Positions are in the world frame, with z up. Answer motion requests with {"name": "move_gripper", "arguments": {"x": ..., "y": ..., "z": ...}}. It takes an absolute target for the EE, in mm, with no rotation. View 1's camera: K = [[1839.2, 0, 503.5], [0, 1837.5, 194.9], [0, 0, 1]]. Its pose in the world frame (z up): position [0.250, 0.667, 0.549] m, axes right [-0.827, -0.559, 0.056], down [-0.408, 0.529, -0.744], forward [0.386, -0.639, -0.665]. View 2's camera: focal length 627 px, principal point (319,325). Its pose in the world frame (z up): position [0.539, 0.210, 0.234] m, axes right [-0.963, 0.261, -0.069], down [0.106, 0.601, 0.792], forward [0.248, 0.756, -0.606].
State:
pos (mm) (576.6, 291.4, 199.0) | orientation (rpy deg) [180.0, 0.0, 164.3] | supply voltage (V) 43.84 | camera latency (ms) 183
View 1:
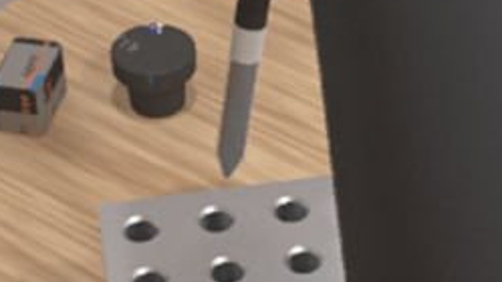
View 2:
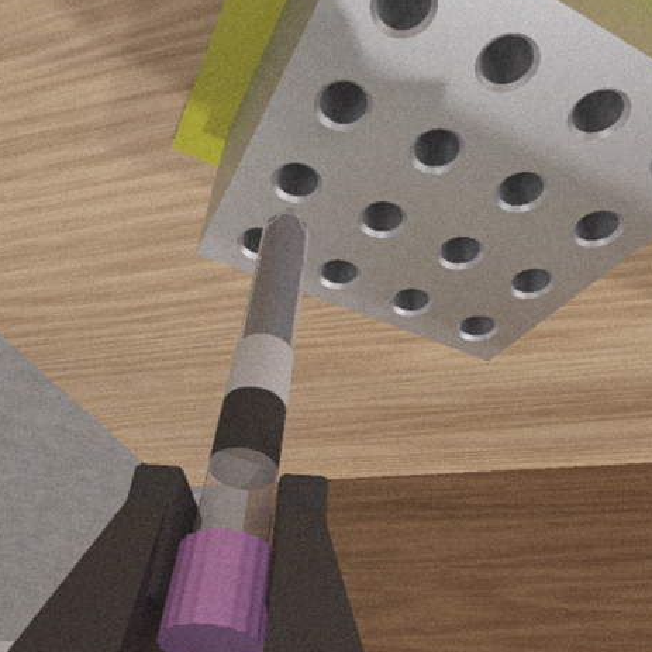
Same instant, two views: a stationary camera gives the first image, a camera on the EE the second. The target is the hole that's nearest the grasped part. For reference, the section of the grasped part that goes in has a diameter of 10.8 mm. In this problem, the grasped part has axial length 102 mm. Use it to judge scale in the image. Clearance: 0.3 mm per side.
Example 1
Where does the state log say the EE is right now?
(576.6, 291.4, 199.0)
